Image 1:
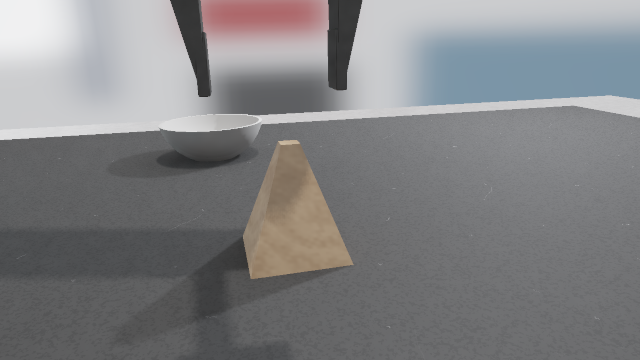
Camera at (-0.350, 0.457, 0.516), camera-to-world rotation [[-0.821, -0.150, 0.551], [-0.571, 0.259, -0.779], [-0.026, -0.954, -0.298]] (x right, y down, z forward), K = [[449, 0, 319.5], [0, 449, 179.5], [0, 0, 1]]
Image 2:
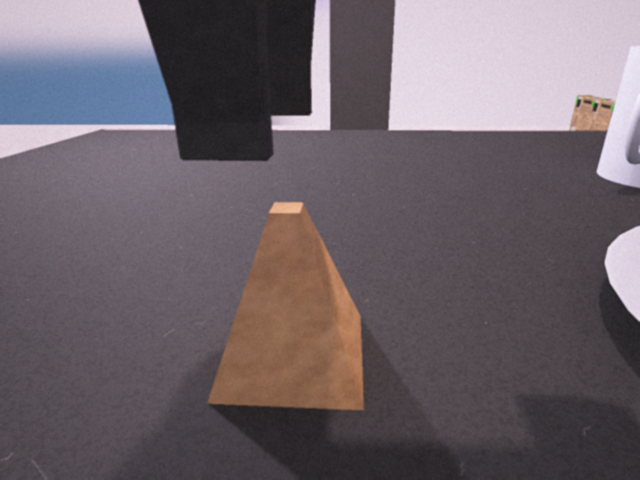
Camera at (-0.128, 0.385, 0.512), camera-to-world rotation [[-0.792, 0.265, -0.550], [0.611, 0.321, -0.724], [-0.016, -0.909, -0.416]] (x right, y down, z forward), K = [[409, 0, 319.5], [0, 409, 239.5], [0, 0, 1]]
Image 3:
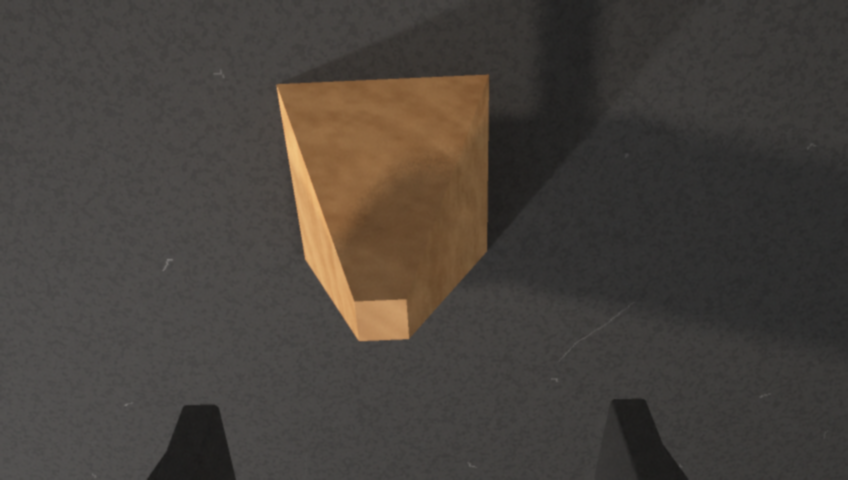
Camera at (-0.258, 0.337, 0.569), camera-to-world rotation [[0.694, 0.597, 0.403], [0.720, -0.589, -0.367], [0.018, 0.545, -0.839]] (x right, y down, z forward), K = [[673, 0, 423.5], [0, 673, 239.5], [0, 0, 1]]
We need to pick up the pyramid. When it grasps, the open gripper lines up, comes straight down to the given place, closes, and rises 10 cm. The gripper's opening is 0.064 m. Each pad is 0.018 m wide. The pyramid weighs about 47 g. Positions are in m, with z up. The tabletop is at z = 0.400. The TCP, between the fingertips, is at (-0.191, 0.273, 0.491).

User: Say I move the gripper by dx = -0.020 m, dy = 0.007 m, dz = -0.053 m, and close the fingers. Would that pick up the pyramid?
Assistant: Yes.

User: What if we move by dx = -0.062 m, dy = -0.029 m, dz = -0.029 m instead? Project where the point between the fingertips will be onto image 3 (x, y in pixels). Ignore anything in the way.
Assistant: (70, 234)

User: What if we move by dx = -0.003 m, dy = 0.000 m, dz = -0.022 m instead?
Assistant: (404, 345)

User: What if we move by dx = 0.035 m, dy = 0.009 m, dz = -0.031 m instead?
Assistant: (551, 387)

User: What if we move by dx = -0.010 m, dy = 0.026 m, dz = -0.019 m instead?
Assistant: (482, 261)

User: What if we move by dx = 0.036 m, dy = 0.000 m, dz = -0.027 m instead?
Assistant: (526, 424)

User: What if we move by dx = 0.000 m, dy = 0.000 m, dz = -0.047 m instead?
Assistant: (414, 278)
